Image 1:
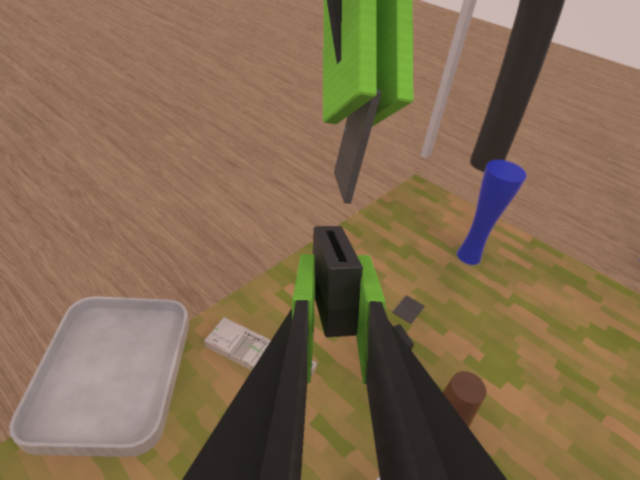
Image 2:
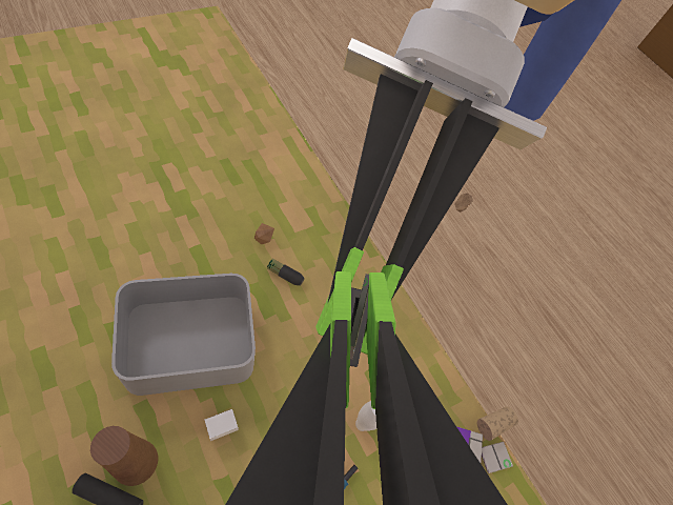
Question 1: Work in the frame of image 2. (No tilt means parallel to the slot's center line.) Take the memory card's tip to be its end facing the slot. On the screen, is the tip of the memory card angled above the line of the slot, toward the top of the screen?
No
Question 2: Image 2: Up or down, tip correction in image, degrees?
Up 8°
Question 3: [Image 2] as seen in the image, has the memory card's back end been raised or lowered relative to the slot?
it's been raised.
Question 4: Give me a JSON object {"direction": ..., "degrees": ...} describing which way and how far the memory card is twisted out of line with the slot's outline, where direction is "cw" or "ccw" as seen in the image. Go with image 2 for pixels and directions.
{"direction": "cw", "degrees": 3}
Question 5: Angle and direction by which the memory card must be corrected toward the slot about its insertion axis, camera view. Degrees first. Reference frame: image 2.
3° counterclockwise
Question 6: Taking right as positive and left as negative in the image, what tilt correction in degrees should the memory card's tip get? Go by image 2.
-8°
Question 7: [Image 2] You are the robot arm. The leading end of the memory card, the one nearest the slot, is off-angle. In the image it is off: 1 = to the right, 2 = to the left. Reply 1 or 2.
1
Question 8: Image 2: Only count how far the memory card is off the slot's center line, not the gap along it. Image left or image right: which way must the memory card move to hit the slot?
Image right
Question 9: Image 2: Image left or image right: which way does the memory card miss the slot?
Image left
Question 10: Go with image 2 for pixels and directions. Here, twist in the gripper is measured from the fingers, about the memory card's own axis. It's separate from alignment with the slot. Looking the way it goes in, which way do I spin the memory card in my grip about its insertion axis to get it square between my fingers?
Counterclockwise
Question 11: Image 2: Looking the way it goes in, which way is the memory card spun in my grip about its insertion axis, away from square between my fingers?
Clockwise
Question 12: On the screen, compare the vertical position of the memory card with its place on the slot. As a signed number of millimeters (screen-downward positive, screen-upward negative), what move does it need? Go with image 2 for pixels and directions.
-1.6 mm
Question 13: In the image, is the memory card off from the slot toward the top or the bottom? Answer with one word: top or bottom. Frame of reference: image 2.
bottom
